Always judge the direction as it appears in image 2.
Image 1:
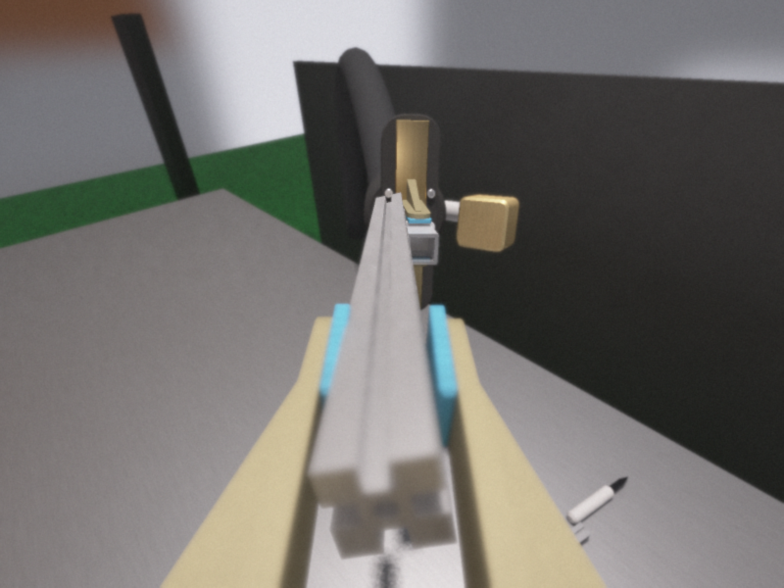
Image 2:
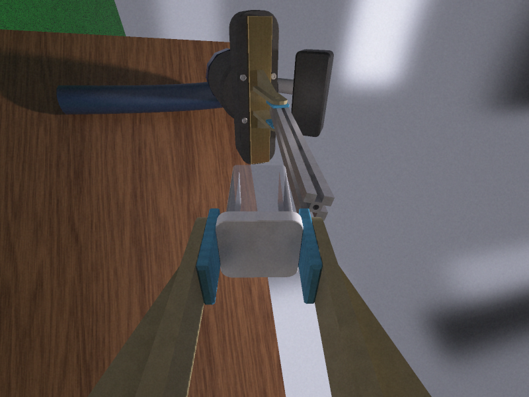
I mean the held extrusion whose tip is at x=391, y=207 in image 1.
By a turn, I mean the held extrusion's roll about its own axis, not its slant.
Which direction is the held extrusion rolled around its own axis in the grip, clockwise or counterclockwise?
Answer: Clockwise
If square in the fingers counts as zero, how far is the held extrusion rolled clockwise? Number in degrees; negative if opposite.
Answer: 13
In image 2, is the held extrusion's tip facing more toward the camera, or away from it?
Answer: Toward
